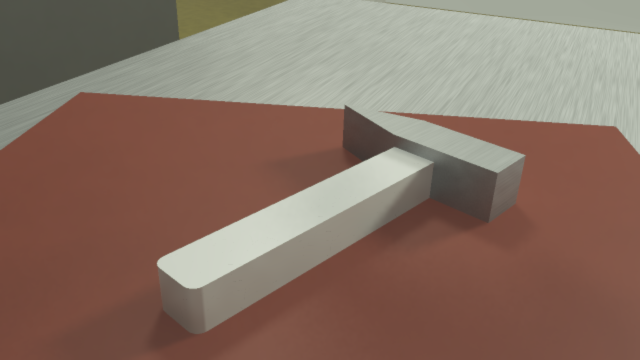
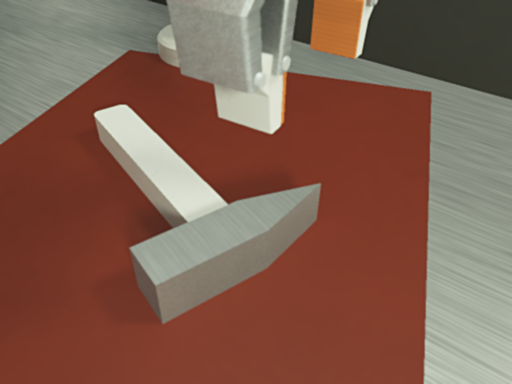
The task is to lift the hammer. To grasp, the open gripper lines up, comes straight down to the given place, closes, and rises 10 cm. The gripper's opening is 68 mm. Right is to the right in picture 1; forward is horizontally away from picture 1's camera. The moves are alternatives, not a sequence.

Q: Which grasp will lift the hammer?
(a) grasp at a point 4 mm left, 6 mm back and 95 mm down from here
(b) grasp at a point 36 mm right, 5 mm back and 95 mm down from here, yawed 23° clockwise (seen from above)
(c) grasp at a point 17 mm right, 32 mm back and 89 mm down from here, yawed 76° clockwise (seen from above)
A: (c)

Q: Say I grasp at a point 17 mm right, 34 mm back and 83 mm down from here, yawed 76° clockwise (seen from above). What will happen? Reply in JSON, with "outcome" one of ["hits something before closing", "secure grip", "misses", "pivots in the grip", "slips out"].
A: {"outcome": "secure grip"}

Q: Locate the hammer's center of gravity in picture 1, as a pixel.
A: (425, 165)

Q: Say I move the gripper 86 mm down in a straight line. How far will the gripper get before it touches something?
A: About 77 mm
